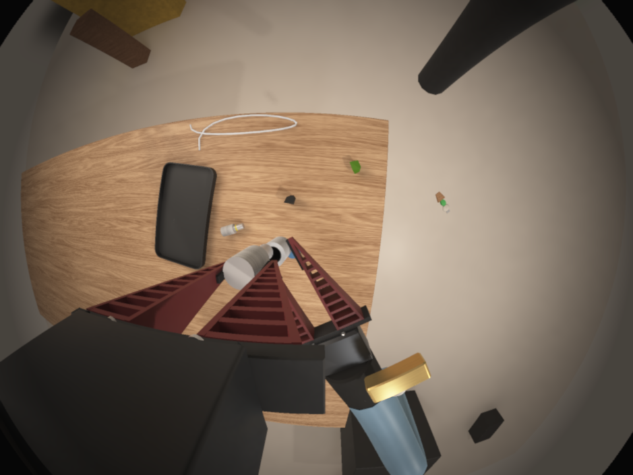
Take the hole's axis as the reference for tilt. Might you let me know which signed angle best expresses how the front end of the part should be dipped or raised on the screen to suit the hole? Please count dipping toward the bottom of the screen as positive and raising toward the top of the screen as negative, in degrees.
+3°
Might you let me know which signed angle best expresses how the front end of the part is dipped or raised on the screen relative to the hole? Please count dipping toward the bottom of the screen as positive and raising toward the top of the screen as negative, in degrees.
-3°
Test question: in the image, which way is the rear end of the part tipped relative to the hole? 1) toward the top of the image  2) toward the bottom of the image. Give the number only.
2
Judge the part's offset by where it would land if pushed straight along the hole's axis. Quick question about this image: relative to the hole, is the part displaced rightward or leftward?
It's displaced leftward.
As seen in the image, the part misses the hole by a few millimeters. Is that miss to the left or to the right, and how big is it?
To the left, 4.1 mm
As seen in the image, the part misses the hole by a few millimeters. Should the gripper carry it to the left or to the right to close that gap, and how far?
To the right, 4.1 mm
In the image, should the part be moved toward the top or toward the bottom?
Bottom
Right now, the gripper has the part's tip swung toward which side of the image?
Right
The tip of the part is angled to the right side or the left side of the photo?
It is angled to the right side.
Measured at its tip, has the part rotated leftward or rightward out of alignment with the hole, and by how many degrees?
Rightward, 4°
